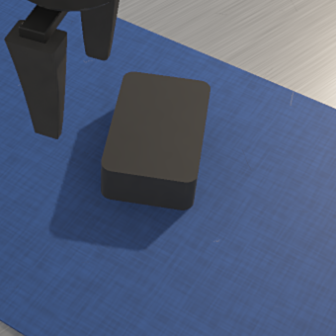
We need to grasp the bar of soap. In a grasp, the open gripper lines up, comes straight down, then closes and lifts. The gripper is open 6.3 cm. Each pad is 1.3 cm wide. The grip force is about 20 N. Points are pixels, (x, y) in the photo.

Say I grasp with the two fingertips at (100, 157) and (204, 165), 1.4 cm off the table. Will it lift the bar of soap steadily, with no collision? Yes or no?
Yes
